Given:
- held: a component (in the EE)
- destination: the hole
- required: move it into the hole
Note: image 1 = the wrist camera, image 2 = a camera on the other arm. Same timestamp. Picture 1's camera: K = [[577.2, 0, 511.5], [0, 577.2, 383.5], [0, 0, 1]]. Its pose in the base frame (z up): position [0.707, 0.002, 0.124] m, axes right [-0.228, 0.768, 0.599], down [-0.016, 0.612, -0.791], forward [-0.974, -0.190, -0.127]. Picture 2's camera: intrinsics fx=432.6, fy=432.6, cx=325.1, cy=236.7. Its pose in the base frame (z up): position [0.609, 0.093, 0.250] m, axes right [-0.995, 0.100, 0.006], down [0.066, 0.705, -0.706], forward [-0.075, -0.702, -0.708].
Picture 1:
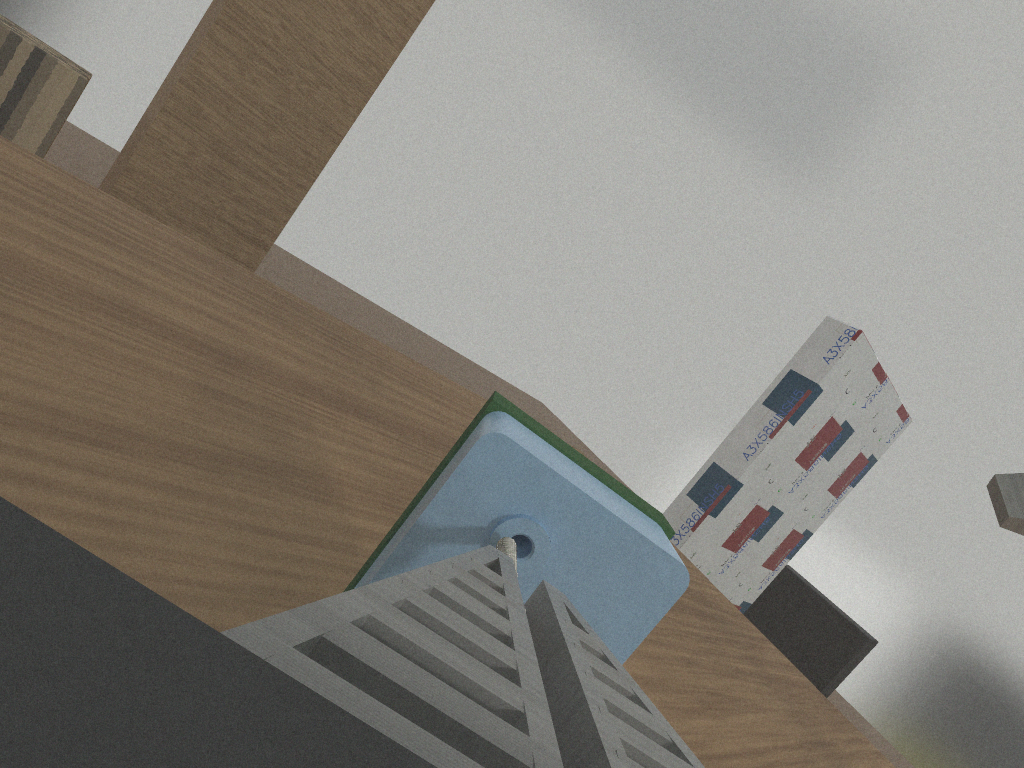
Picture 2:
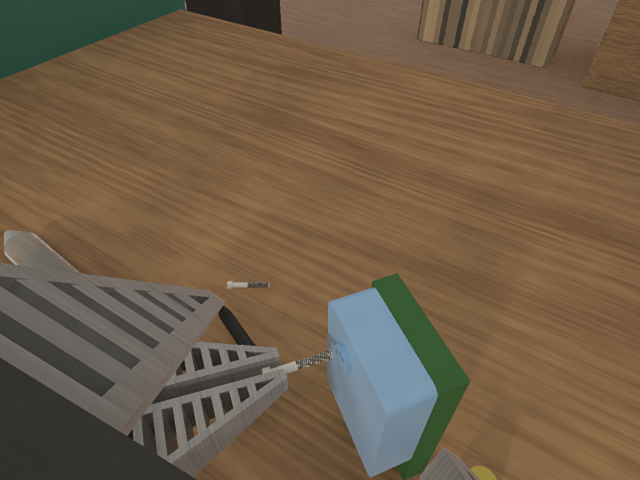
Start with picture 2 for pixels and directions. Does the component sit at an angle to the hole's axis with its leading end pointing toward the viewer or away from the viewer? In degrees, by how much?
2 degrees away
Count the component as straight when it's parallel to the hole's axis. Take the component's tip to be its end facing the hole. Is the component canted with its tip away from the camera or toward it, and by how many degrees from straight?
Tip away from the camera, 2°
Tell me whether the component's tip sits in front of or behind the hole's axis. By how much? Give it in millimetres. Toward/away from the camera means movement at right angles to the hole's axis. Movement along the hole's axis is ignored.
2 mm behind
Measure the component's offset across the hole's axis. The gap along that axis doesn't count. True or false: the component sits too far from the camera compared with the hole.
True
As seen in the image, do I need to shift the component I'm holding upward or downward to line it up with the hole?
downward
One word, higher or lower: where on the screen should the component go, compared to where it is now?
lower
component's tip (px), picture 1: (506, 546)
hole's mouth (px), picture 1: (519, 547)
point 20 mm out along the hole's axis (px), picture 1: (520, 599)
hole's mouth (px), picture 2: (341, 358)
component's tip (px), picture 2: (331, 354)
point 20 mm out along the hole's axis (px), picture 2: (296, 374)
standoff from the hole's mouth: 3 mm
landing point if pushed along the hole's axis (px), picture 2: (338, 351)
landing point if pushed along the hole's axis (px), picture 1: (506, 539)
